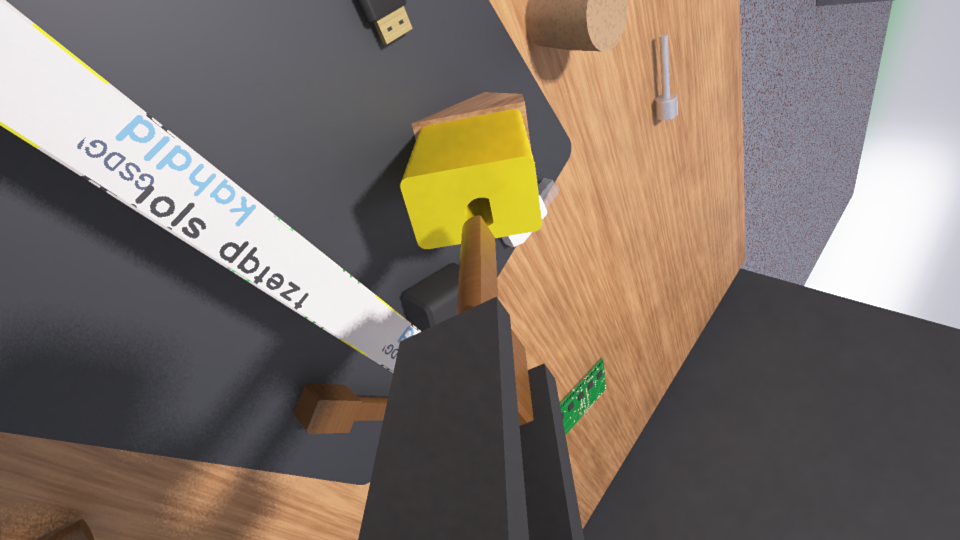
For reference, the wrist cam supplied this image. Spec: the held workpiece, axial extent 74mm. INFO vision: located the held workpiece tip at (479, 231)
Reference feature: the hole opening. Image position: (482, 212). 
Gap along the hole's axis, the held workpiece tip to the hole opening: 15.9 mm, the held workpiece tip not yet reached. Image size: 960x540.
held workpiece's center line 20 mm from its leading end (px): (479, 264)
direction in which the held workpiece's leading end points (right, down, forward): [0.00, -0.56, 0.83]
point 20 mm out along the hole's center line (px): (482, 240)
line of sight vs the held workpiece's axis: 29°
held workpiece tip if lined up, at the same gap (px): (482, 234)
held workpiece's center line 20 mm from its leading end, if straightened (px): (479, 264)
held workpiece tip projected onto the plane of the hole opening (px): (479, 209)

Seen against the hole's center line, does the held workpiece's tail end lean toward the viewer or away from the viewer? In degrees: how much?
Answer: 0°

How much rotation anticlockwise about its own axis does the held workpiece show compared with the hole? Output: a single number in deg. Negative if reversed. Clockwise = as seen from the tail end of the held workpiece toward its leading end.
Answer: 20

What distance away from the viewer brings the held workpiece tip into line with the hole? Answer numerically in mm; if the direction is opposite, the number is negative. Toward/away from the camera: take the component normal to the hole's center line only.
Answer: 1.2

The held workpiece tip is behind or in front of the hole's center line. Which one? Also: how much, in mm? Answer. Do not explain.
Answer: 1.2 mm in front
